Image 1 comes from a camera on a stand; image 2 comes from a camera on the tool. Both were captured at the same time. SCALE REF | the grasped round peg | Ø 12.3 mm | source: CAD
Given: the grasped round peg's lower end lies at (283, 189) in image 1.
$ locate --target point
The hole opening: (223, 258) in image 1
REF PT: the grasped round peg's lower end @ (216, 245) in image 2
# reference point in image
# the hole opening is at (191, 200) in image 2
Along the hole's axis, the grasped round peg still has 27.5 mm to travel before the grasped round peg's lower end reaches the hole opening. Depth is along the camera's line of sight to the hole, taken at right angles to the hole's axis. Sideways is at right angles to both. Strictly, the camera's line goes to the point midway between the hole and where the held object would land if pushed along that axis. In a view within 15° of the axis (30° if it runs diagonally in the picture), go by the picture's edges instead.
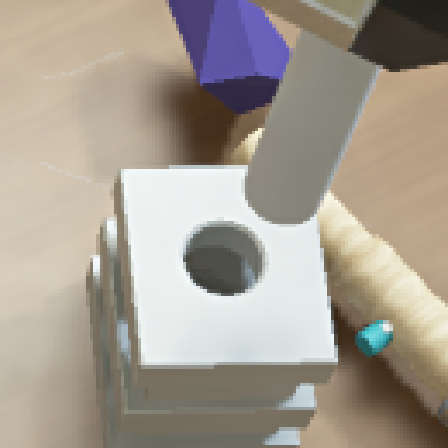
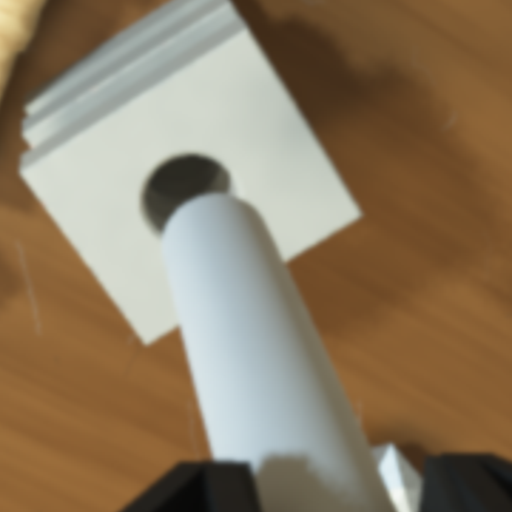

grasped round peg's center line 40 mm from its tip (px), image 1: (336, 59)
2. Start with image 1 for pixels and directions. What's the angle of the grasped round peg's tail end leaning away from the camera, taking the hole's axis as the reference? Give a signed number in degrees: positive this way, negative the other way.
-1
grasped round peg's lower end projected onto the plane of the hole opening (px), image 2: (191, 166)
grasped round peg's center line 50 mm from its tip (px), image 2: (299, 479)
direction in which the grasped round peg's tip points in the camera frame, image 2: [-0.05, -0.49, 0.87]
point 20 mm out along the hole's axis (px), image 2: (208, 258)
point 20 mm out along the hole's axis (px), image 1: (246, 198)
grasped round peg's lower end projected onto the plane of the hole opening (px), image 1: (250, 272)
